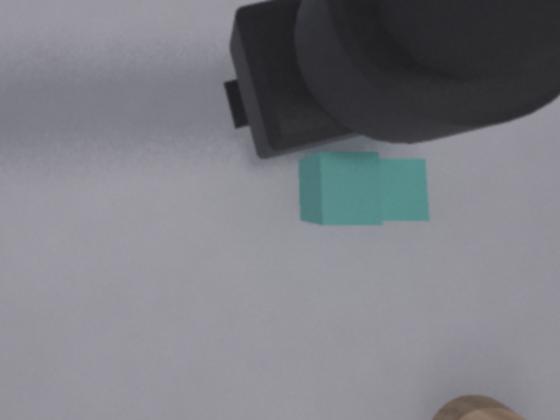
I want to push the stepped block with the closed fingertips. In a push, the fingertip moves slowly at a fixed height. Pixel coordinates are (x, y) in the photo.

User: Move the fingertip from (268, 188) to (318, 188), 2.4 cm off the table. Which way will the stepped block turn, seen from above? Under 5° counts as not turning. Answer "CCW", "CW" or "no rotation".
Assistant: no rotation
